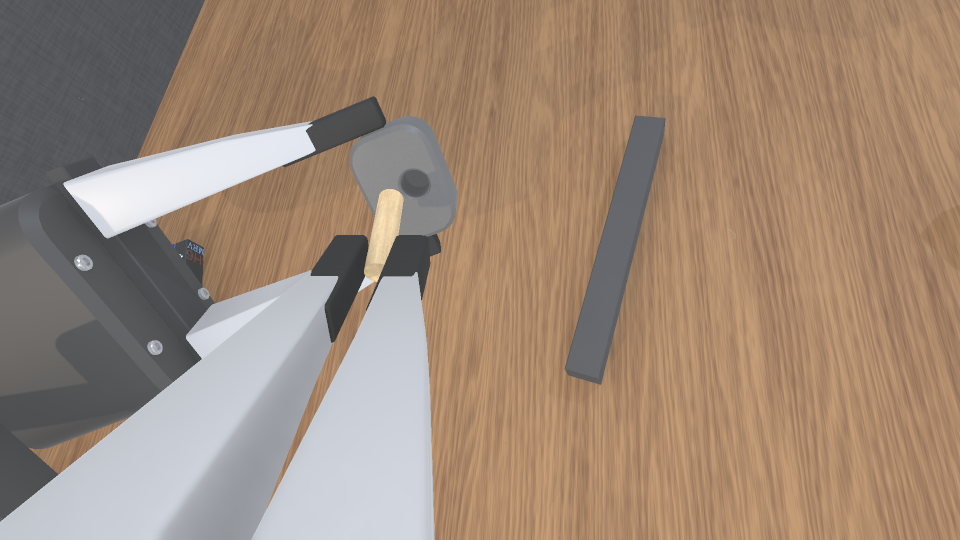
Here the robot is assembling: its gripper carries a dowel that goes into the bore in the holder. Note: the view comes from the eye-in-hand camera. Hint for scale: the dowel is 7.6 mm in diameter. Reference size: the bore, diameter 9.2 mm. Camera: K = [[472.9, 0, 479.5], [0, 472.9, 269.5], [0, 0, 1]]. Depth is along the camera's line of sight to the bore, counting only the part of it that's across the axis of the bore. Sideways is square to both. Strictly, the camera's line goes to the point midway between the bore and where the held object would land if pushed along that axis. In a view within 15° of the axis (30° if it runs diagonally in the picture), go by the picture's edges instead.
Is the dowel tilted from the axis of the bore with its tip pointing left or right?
left
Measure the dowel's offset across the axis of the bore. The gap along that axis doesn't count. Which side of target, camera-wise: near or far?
Far.
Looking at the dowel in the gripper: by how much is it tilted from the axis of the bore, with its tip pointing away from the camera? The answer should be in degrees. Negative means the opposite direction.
-17
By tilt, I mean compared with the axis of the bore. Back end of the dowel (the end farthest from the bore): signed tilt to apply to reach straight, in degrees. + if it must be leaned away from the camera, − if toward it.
-17°
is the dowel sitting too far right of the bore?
no
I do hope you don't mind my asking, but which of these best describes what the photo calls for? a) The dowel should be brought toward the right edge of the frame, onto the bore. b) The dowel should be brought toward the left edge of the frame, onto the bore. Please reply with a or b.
a
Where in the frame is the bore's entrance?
(414, 184)
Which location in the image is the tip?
(391, 198)
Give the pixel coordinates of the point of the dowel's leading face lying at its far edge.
(386, 206)
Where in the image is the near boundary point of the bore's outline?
(420, 172)
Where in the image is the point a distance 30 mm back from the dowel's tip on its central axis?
(378, 269)
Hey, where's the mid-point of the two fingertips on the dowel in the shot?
(383, 250)
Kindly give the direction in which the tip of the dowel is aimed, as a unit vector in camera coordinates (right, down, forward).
[-0.02, -0.74, 0.68]
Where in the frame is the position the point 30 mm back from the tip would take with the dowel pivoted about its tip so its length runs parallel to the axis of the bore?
(370, 237)
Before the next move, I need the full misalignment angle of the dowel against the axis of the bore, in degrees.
20°
